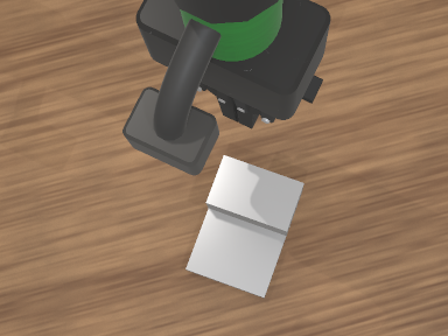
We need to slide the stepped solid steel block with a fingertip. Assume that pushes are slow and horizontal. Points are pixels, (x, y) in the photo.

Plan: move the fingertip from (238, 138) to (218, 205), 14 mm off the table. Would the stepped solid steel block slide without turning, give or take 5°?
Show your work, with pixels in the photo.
In the photo, it goes mostly down.
The center of mass is at (250, 212).
The push's line passes left of the center of mass.
Pushing down, left of the center of mass, turns it counterclockwise.
Answer: No.
